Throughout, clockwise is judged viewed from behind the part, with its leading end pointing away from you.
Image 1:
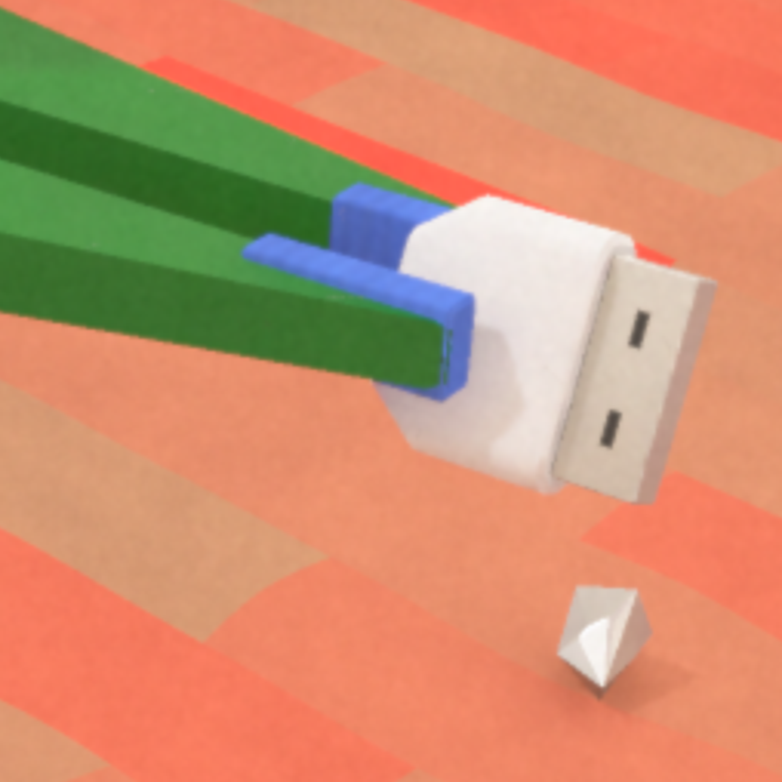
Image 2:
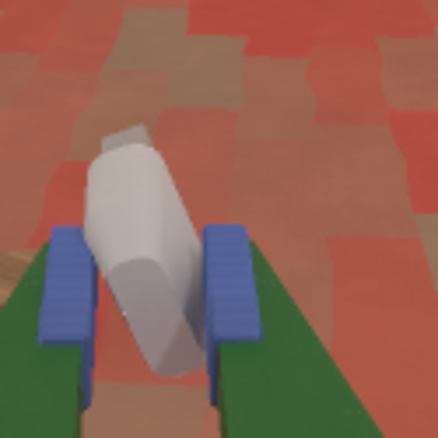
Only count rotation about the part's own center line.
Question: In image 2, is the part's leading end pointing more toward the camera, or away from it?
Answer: Away
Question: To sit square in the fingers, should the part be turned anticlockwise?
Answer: No
